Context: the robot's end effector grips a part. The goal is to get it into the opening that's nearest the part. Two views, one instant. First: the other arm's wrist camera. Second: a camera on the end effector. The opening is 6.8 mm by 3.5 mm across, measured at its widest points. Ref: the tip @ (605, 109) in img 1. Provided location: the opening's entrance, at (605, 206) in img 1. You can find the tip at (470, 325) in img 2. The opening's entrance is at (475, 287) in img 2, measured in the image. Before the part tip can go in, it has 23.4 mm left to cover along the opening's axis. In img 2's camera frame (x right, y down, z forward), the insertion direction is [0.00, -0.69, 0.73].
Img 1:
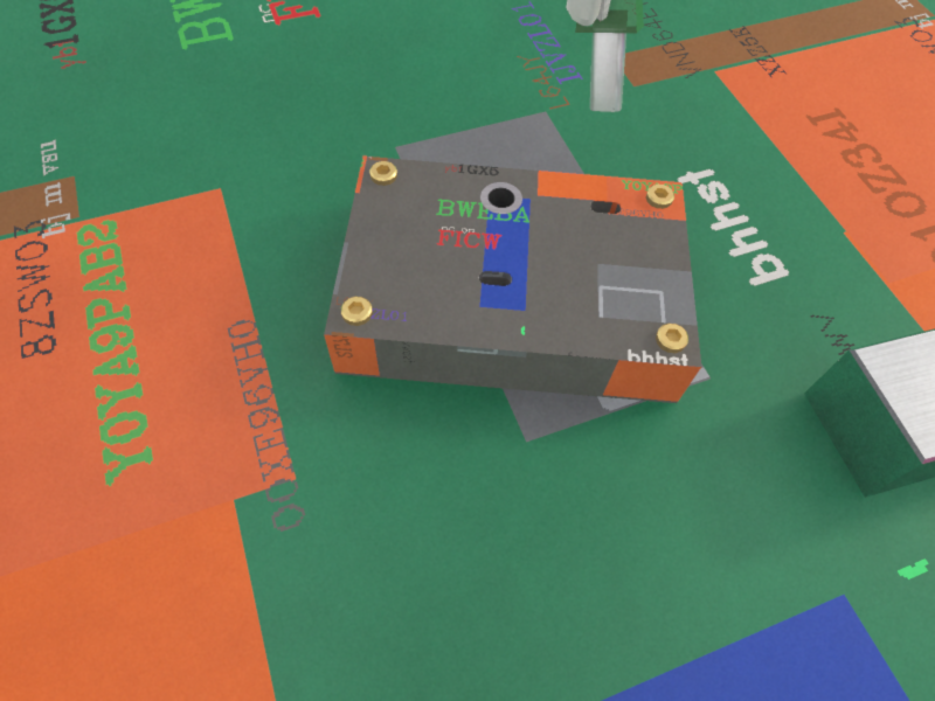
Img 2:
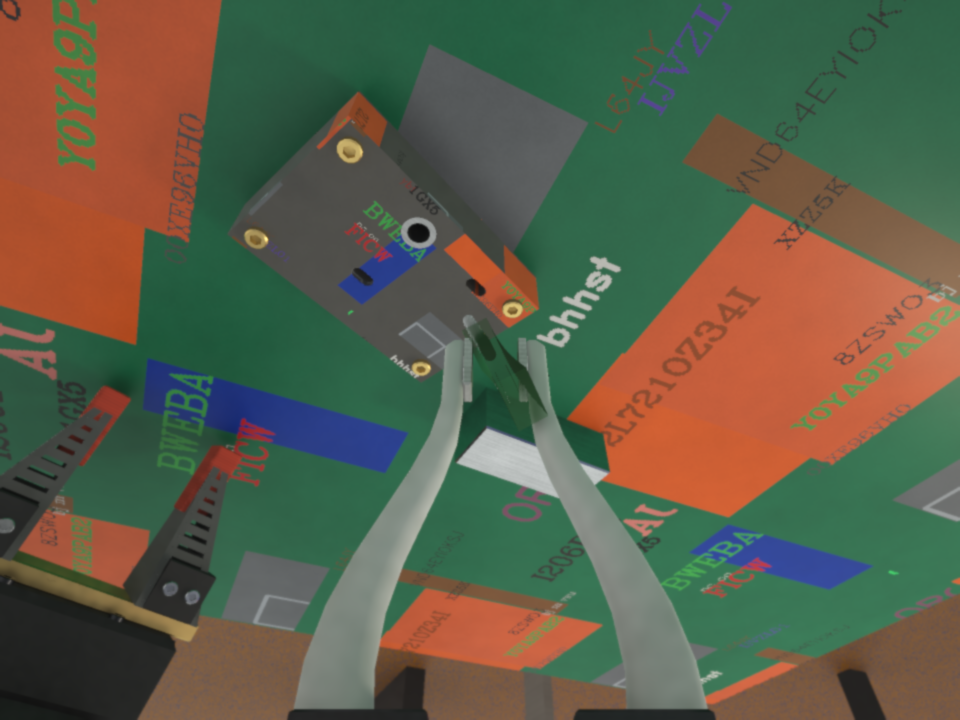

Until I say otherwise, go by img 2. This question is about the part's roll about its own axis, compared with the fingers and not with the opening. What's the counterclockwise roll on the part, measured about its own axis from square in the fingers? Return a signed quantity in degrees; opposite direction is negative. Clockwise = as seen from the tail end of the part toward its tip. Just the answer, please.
24

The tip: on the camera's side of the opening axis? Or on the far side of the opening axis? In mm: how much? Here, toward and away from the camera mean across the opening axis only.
5.7 mm to the camera's side

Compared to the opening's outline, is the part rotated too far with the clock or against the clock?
with

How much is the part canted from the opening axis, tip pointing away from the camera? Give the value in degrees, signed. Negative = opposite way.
22
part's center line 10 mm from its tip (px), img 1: (608, 53)
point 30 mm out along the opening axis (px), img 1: (640, 93)
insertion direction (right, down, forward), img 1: [-0.03, 0.50, 0.86]
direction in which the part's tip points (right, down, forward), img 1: [0.06, 0.82, 0.57]
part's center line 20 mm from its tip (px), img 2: (490, 353)
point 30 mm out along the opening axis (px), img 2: (474, 360)
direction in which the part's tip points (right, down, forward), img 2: [-0.23, -0.36, 0.90]
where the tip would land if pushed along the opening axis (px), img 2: (472, 271)
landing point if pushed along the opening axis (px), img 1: (583, 194)

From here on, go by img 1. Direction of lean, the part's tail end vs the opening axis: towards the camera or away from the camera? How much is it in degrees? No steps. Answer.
23° away

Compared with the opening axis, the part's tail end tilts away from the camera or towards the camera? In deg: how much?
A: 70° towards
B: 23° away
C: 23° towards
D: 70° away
B

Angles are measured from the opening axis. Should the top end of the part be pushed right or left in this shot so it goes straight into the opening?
Right.
